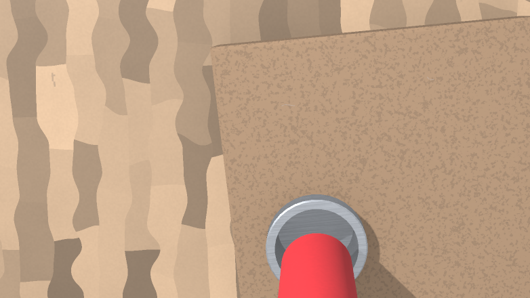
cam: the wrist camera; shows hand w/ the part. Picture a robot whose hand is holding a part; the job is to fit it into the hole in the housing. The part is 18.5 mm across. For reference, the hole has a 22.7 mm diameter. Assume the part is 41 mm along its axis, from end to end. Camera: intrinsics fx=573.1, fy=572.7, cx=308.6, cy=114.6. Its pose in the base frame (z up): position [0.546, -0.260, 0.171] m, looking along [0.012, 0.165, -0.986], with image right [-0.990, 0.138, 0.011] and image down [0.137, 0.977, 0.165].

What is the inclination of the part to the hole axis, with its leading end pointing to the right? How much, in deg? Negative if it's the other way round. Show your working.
Leading end at [316, 266]
10 mm back along its center line: [317, 285]
If it were straight, that would be at [317, 283]
The difference has a component of 0.6 px to the left
At about 4.12 px/mm, that's 0.6 / 4.12 = 0.1 mm
Its rear end leans asin(0.1 / 10) = 1° that way, so its leading end points to the right
Answer: 1
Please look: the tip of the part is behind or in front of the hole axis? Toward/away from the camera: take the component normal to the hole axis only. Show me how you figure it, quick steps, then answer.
Leading end at [316, 266], hole at [316, 249]
Gap along the axis ≈ 6.6 mm
Pushed straight in, it lands at [316, 255]
Its miss has a component of 6.6 px away from the viewer
Scale that way ≈ 3.49 px/mm
Offset = 6.6 / 3.49 = 1.9 mm
Answer: behind
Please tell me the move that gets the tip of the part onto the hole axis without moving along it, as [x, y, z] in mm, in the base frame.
[-0.4, -1.9, 0.0]
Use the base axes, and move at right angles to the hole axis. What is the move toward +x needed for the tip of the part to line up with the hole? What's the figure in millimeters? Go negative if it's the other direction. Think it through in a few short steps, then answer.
Move to the right ≈ 0.3 mm, along [-1.00, 0.08, 0.00]
Move away from the viewer ≈ -1.9 mm, along [0.08, 1.00, 0.00]
x: 0.3 × -1.0 + -1.9 × 0.08 = -0.5 mm
Answer: -0.5
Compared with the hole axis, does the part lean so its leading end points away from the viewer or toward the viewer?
toward
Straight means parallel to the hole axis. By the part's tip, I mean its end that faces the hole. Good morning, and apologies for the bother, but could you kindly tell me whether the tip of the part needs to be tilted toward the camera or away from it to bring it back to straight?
Away
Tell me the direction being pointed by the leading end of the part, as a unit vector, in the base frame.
[-0.02, -0.05, -1.00]
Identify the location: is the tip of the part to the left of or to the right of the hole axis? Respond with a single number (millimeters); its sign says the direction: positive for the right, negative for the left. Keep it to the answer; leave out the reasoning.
-0.3
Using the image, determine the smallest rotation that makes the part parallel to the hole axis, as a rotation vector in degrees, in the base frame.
[3, -1, 0]
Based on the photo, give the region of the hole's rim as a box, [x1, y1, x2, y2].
[274, 209, 358, 288]
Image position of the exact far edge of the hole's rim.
[319, 288]
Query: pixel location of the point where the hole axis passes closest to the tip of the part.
[317, 259]
